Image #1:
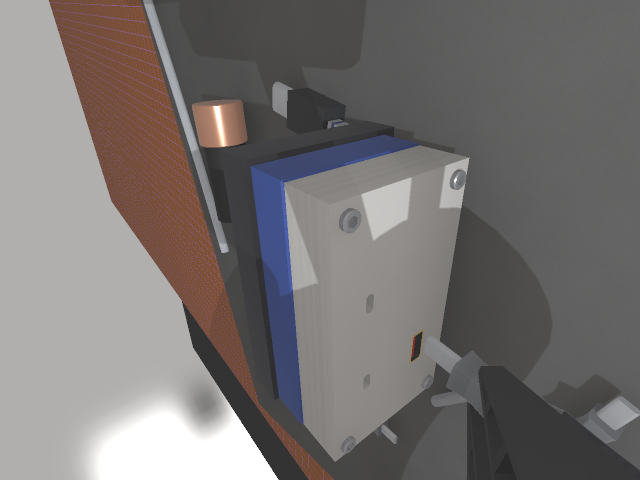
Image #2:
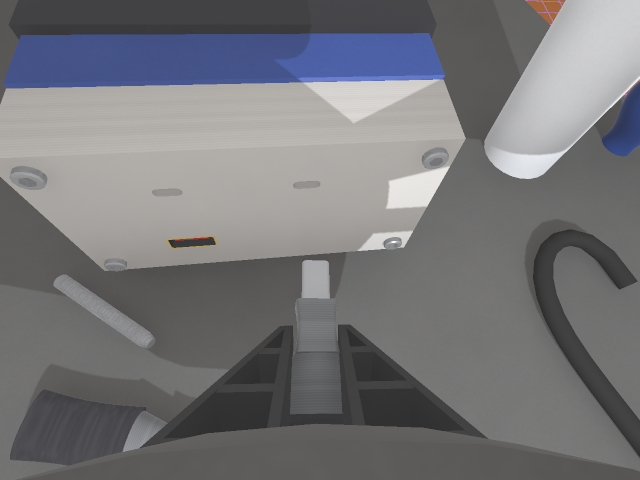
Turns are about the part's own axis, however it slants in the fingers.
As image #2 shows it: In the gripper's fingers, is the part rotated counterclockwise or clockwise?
Clockwise

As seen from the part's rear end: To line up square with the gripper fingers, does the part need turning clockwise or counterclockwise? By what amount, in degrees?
Counterclockwise, 5 degrees

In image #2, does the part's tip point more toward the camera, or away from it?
Away

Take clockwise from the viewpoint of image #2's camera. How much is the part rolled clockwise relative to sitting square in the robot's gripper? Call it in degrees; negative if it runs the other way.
5
